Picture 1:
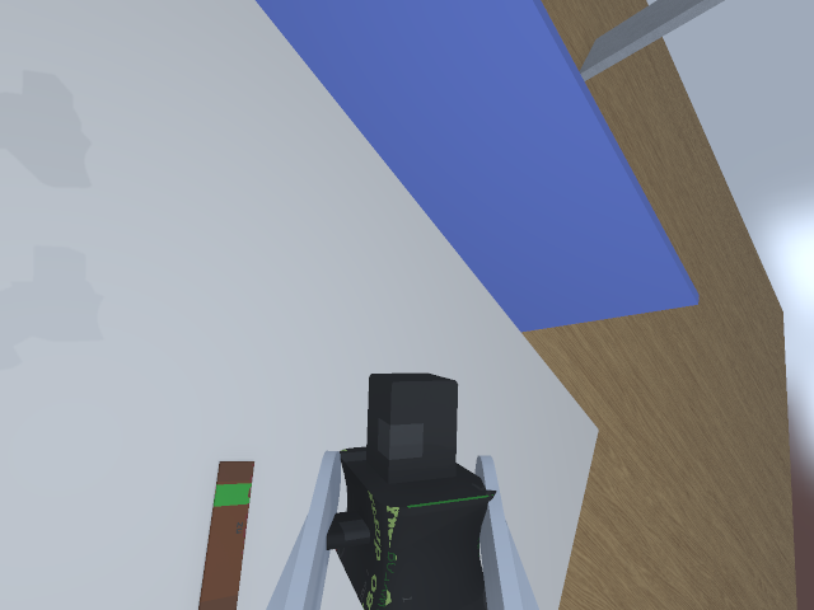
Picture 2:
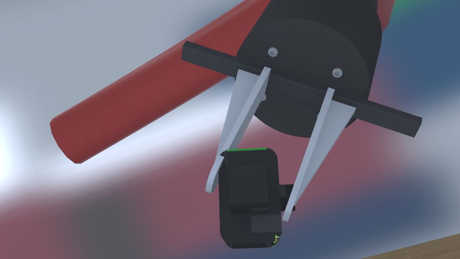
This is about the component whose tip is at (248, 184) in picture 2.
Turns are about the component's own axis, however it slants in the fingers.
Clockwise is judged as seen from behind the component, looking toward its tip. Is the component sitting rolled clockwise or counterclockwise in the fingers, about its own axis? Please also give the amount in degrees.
Clockwise, 23 deg
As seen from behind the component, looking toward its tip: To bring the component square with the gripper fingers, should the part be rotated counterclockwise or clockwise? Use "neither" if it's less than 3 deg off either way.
Counterclockwise
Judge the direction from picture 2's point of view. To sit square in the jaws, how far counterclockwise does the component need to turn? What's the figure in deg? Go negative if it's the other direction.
-23
